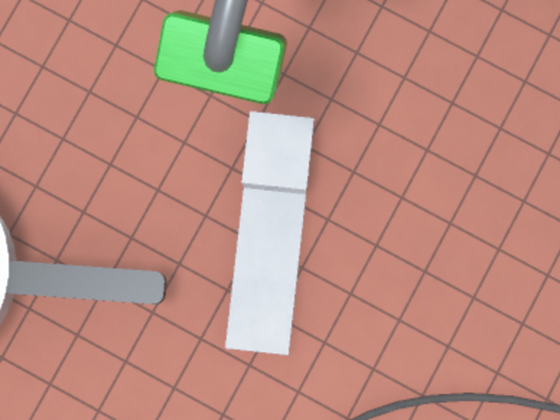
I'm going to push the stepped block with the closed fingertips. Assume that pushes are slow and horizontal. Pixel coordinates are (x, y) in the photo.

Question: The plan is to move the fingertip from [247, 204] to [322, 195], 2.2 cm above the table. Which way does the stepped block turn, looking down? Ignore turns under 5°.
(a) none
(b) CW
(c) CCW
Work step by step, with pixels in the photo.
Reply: In the photo, it goes mostly right.
The center of mass is at [273, 202].
The push's line passes through the center of mass.
Pushing right, through the center of mass, slides it with almost no turn.
Answer: a
